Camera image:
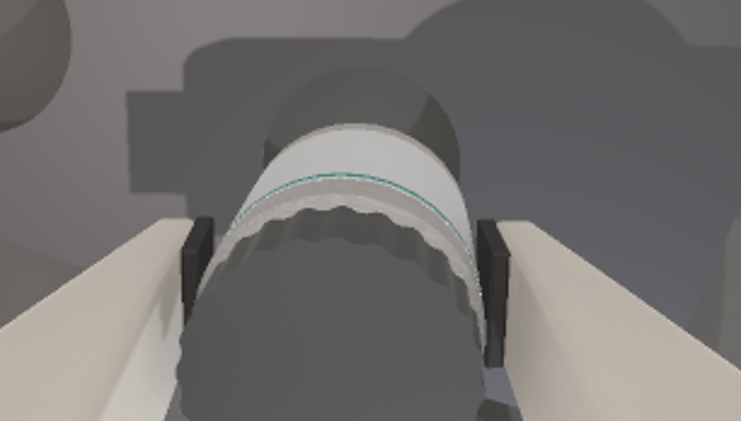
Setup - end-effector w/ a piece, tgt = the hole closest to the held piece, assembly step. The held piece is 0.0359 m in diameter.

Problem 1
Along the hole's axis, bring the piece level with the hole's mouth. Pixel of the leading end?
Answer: (355, 166)

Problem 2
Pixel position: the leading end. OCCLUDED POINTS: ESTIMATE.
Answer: (357, 229)

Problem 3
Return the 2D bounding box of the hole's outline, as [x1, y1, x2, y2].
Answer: [262, 68, 460, 260]

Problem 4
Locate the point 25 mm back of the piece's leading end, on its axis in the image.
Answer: (348, 280)

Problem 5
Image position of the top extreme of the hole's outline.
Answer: (362, 67)

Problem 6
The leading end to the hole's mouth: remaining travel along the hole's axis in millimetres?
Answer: Hard to tell from nearly end-on: roughly 36 to 59 mm. A side view would settle it.

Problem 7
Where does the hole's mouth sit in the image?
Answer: (361, 166)

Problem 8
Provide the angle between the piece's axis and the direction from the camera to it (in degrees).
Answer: 17°

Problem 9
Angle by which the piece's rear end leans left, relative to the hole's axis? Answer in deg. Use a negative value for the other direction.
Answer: 4
